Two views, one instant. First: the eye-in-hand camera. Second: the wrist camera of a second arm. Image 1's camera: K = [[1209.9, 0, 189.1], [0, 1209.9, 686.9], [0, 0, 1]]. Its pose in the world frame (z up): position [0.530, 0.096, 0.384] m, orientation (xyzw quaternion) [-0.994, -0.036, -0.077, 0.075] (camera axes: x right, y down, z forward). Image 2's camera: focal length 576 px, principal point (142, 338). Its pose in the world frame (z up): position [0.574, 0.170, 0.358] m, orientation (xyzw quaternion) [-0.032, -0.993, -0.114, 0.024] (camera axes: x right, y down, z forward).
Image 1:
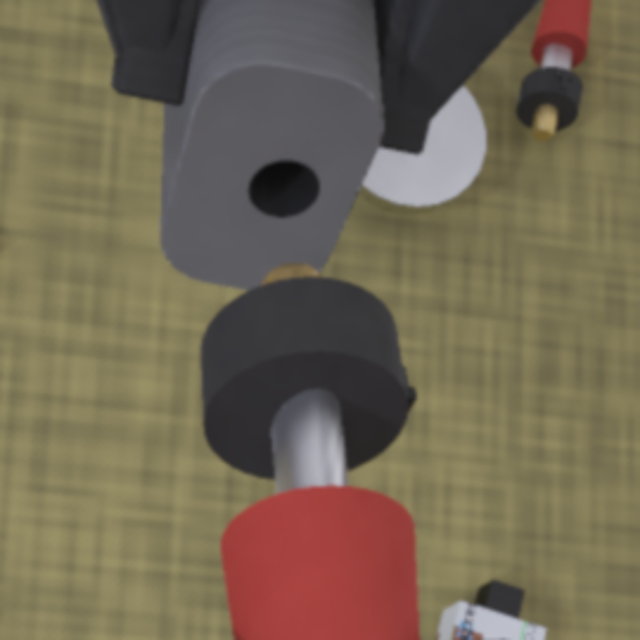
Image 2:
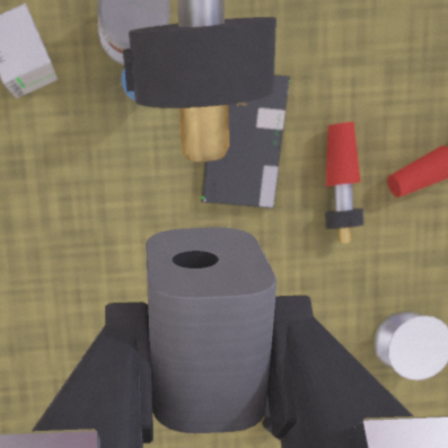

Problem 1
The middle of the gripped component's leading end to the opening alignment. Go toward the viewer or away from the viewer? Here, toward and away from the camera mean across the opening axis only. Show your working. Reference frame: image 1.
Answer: Image 1: tip at (291, 283), opening at (283, 189)
Image 2: tip at (205, 156), opening at (195, 259)
Let g be the gap along the axis, d the offset away from image 1's camera, and s the offset to the right in image 1
s ≈ 0.6 mm
In image 1 it looks 10.0 mm out along the axis: 0.67 g + 0.74 d = 10.0
In image 2 it looks 17.0 mm out along the axis: 0.92 g + 0.35 d - 0.16 s = 17.0
Solving: g = 20.5 mm, d = -5.1 mm
Answer: away

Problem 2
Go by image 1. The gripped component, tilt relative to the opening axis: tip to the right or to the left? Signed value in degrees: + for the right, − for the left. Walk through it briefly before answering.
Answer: Tip at (291, 283)
30 mm back along its center line: (313, 504)
If it were straight, that would be at (299, 504)
The difference has a component of 13.9 px to the right
At about 9.78 px/mm, that's 13.9 / 9.78 = 1.4 mm
Its rear end leans asin(1.4 / 30) = 3° that way, so its tip points to the left
Answer: -3
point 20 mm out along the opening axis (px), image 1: (287, 312)
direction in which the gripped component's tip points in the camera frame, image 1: [-0.04, -0.90, 0.43]
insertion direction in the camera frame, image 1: [0.01, -0.90, 0.43]
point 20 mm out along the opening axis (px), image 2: (196, 152)
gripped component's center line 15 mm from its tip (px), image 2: (202, 56)
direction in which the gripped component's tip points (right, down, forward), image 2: [0.08, 0.86, 0.51]
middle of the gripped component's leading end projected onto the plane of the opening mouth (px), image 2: (203, 269)
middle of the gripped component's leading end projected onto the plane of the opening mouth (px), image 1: (287, 156)
